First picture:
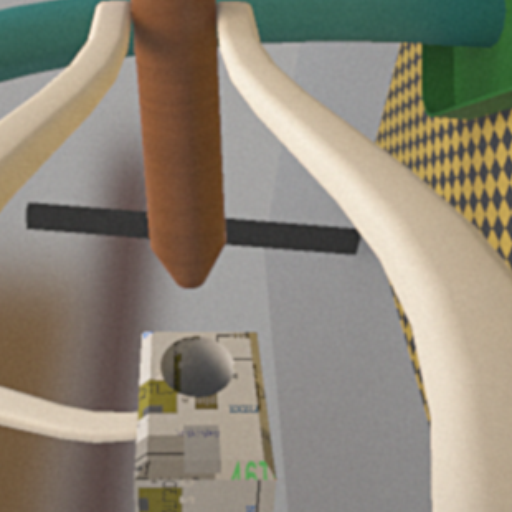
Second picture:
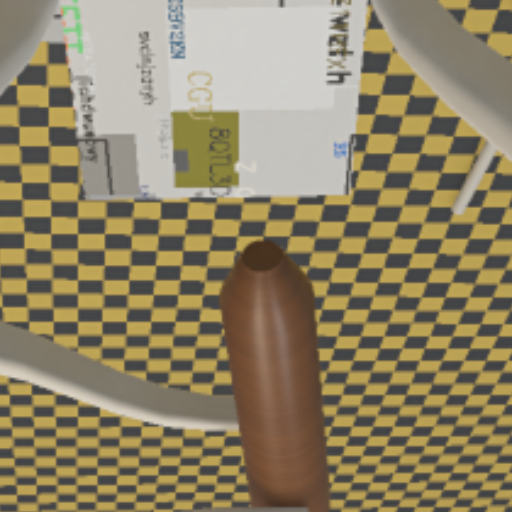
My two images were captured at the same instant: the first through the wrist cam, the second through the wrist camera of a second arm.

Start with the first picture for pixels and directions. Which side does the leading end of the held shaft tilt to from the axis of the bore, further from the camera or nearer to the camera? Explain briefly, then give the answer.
If it were straight, the held shaft would be seen about 47° from end-on
It's seen about 53° from end-on
Its tail end leans 53 - 47 = 6° further from the camera, so its leading end points nearer to the camera
Final answer: nearer

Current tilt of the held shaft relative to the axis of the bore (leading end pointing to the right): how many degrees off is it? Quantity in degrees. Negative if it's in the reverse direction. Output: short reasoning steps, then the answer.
Leading end at (190, 278)
50 mm back along its center line: (177, 70)
If it were straight, that would be at (193, 79)
The difference has a component of 16.7 px to the left
At about 5.02 px/mm, that's 16.7 / 5.02 = 3.3 mm
Its tail end leans asin(3.3 / 50) = 4° that way, so its leading end points to the right
Final answer: 4

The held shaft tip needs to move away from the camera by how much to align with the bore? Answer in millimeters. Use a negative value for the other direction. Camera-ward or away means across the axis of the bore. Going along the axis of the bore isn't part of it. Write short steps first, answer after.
The first picture: leading end at (190, 278), bore at (197, 365)
The second picture: leading end at (261, 255), bore at (259, 141)
Let g be the gap along the axis, d the offset away from the first picture's camera, and s the offset to the right in the first picture
s ≈ -1.9 mm
In the first picture it looks 17.4 mm out along the axis: 0.66 g + 0.75 d + 0.01 s = 17.4
In the second picture it looks 0.8 mm across the axis (right is positive): 1.0 d - 0.1 s = 0.8
Solving: g = 25.7 mm, d = 0.6 mm
Final answer: -0.6
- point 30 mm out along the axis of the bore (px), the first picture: (199, 265)
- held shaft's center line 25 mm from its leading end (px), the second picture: (272, 349)
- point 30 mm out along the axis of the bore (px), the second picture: (257, 262)
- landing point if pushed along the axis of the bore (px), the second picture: (264, 149)
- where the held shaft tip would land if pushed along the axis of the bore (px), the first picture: (189, 363)
